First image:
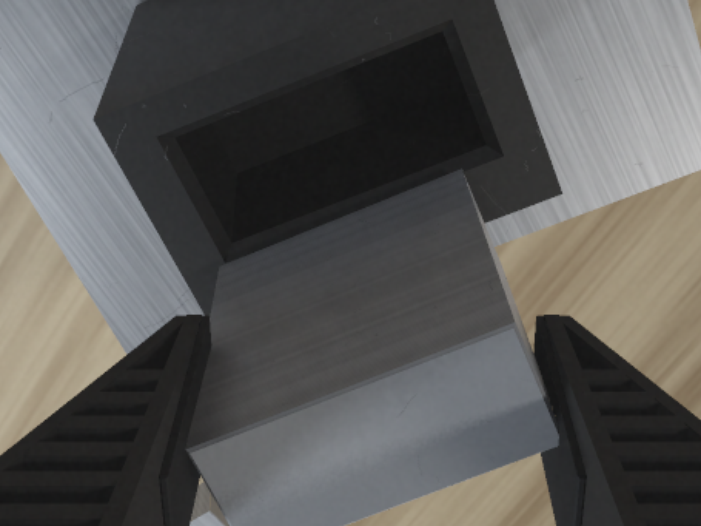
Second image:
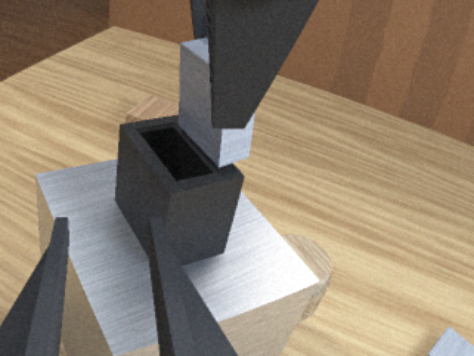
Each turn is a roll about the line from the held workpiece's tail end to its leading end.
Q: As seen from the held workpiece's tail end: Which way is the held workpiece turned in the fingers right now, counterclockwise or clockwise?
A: Counterclockwise

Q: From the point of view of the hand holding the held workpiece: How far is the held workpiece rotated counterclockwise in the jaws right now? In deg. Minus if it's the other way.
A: 23

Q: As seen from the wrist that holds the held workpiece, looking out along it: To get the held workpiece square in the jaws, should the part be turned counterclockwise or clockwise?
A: Clockwise

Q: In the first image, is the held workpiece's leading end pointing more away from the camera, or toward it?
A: Away
